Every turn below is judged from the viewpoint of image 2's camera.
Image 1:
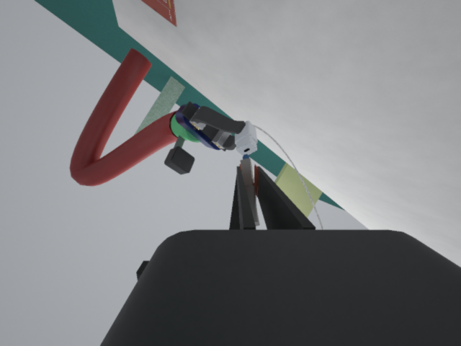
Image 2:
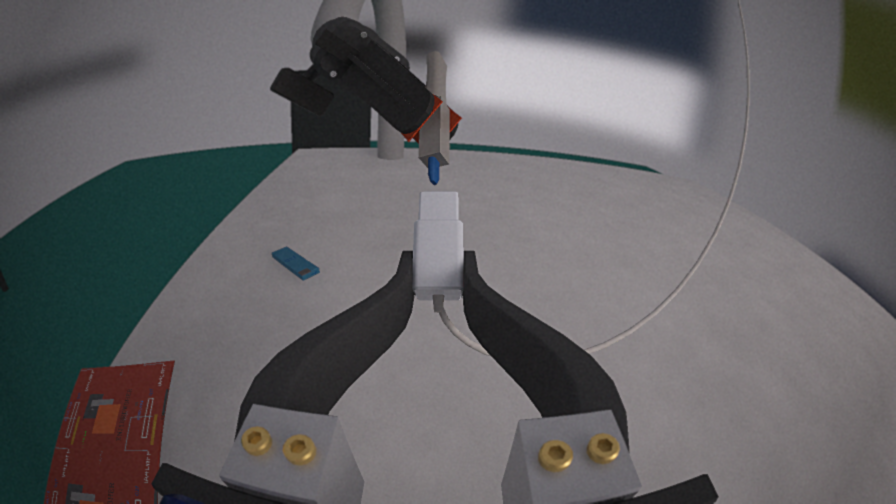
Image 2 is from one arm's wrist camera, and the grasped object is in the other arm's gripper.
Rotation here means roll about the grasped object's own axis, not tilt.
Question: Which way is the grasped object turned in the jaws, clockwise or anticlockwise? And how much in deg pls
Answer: Clockwise, 15.6°
